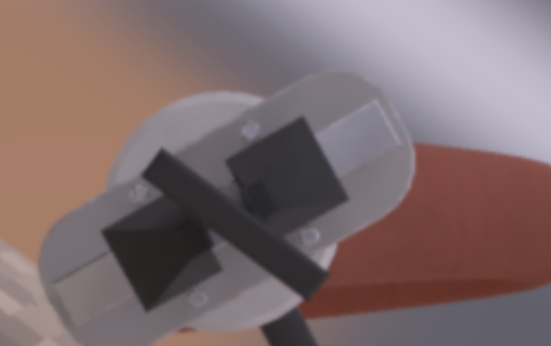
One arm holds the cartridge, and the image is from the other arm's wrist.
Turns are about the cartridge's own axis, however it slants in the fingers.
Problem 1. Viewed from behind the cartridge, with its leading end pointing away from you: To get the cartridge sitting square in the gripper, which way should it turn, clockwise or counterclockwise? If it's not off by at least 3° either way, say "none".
Counterclockwise
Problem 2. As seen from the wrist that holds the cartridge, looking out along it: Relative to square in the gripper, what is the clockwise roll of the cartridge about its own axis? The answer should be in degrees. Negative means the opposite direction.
24
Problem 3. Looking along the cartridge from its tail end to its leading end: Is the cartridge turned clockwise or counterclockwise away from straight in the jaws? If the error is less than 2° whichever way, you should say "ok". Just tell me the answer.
Clockwise
